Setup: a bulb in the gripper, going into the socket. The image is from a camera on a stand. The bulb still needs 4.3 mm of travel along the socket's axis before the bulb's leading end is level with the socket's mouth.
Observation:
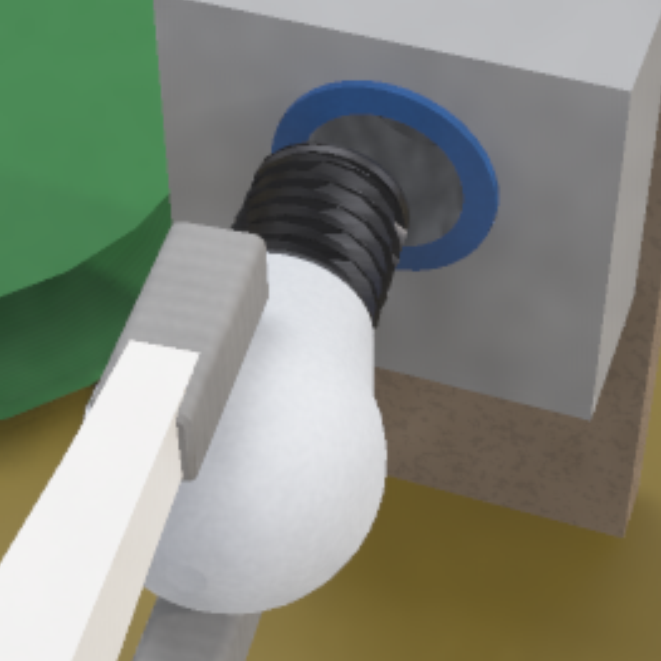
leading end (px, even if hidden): (332, 200)
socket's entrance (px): (381, 182)
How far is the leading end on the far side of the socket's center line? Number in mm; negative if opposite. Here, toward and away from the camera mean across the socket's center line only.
1.3
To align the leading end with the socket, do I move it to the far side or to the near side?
near side
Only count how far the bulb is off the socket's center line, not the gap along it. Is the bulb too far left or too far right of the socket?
left
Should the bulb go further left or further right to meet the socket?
right
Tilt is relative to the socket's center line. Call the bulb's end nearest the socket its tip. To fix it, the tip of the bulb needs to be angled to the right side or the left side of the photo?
It needs to be angled to the right side.
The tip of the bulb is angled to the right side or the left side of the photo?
It is angled to the left side.
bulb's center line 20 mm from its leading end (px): (278, 340)
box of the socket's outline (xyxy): [302, 114, 462, 246]
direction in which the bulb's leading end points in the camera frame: [0.26, -0.68, 0.68]
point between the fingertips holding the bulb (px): (233, 396)
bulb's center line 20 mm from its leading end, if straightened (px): (262, 334)
